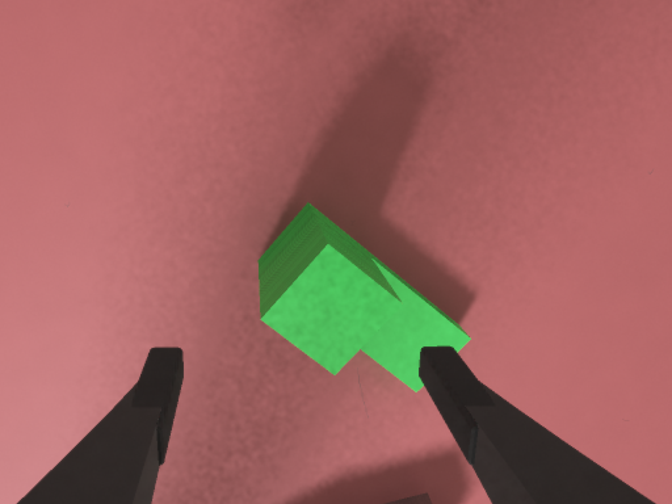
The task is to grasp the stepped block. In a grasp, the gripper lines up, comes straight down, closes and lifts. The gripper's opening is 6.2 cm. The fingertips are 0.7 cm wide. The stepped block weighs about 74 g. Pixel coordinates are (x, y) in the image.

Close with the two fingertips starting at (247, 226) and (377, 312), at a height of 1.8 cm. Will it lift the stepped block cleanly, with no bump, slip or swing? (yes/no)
yes
